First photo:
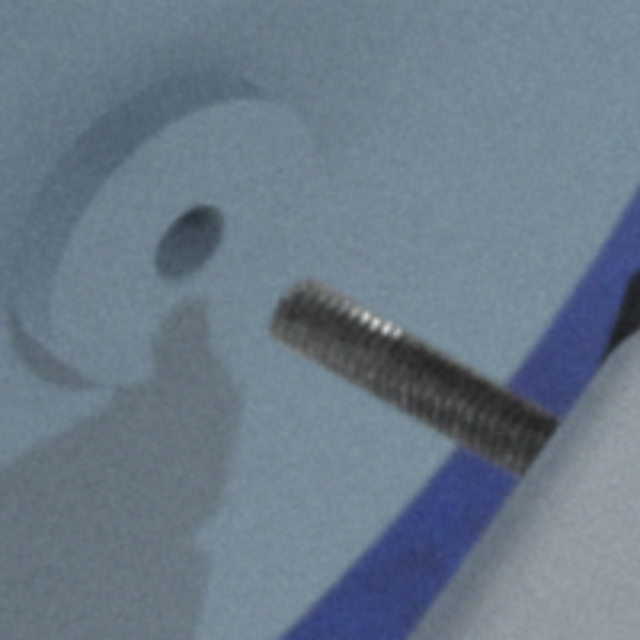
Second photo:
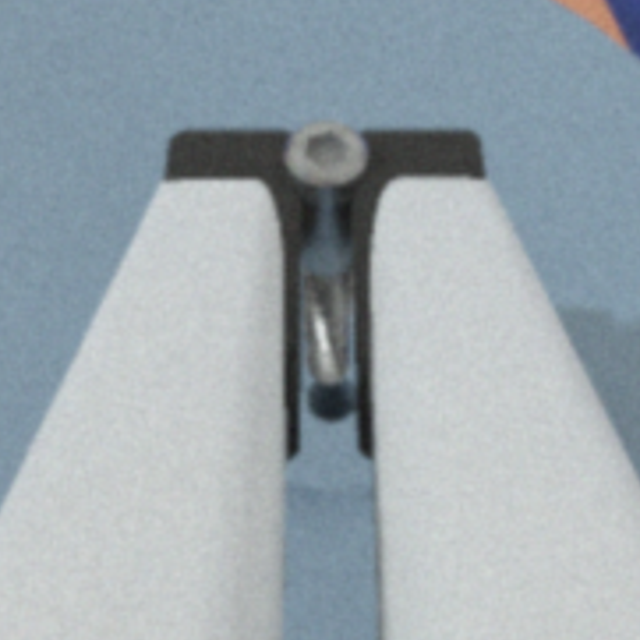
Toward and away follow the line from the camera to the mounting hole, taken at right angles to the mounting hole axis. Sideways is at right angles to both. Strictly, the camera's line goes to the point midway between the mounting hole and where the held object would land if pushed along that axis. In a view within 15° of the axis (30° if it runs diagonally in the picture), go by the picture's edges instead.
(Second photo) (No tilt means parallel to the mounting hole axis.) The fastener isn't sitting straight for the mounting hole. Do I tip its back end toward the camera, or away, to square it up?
Toward
